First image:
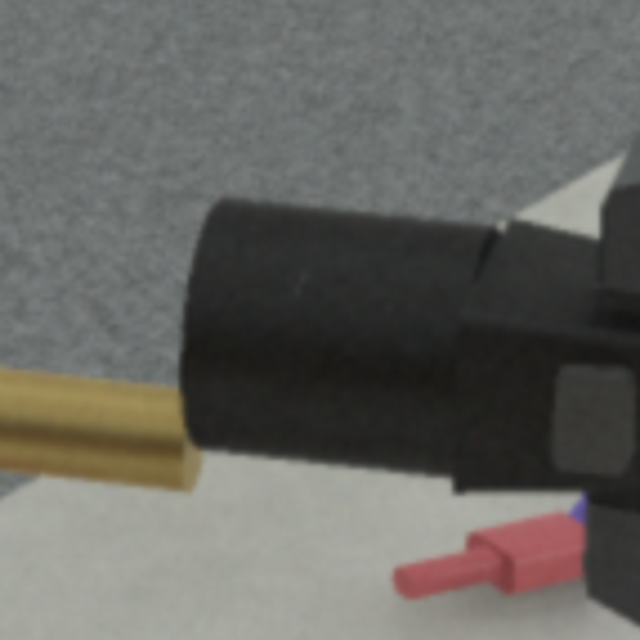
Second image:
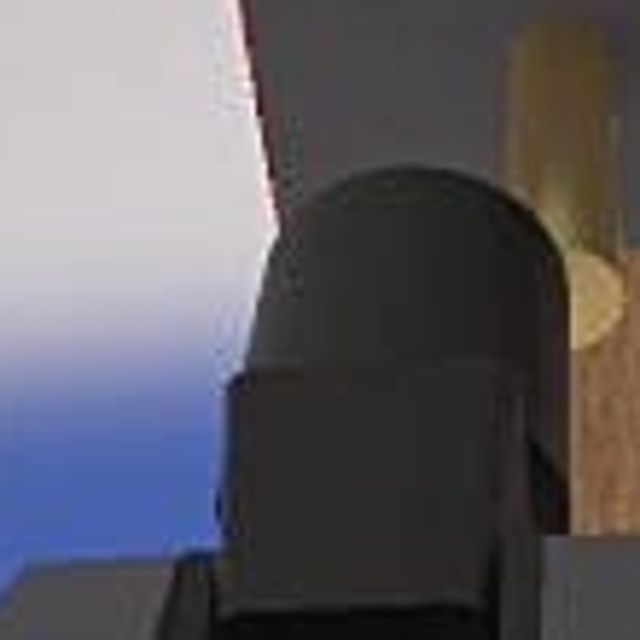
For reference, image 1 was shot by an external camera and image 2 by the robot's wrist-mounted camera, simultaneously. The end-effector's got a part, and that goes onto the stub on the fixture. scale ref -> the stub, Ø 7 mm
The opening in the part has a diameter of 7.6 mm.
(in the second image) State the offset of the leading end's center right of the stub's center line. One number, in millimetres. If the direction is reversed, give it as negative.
-8.2
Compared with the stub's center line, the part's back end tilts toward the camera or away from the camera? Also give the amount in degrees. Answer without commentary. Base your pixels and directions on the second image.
0°
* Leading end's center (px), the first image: x=208, y=323
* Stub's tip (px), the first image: x=194, y=441
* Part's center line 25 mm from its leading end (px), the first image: x=571, y=363
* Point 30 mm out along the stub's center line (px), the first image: x=627, y=490
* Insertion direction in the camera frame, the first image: [-0.98, -0.12, 0.13]
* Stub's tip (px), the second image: x=562, y=300
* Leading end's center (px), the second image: x=416, y=292
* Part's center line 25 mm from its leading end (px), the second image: x=384, y=612
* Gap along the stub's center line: 0.5 mm
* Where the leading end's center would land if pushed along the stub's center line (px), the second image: x=416, y=286
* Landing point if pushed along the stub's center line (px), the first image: x=201, y=322
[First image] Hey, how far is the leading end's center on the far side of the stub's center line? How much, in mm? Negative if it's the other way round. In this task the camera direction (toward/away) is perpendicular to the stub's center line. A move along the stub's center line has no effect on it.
-1.8
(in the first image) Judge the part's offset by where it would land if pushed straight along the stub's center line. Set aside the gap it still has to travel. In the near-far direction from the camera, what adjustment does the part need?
Move it farther from the camera.
